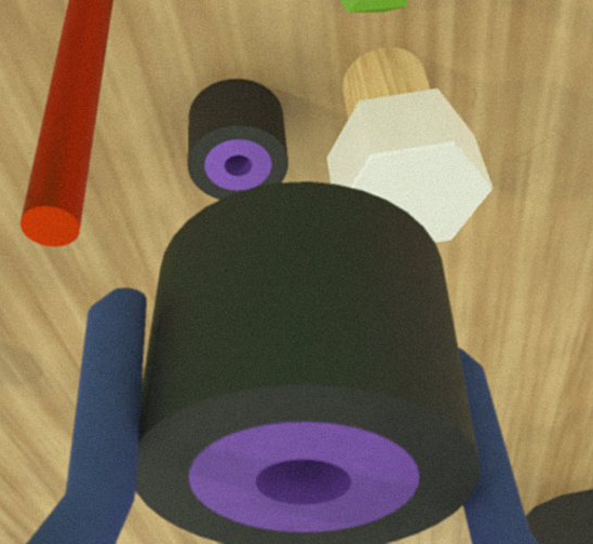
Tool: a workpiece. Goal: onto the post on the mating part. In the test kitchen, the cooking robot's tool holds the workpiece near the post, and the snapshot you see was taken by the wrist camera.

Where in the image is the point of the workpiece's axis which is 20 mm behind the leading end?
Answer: (303, 468)
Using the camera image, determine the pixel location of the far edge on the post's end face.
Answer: (52, 246)
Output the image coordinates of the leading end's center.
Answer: (300, 282)
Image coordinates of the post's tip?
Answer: (50, 227)
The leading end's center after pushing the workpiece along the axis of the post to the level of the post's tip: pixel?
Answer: (290, 192)
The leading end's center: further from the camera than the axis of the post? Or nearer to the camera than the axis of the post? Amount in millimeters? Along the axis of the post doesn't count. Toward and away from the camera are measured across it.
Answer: nearer, 7 mm
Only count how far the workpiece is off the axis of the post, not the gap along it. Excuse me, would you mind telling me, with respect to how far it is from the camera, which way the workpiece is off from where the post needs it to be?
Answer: Too near the camera
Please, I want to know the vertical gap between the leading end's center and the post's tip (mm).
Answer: 13 mm
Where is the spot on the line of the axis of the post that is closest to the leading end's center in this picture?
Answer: (33, 318)
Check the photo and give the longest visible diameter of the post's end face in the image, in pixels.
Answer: 60 px
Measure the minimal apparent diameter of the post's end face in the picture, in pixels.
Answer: 40 px
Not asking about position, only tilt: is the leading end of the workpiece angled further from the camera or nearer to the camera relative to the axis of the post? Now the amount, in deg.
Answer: further, 1°
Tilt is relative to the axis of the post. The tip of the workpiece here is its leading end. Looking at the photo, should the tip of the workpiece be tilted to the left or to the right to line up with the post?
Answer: To the left.
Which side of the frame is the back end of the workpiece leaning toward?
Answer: Left
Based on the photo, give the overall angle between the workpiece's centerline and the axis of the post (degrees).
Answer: 5°
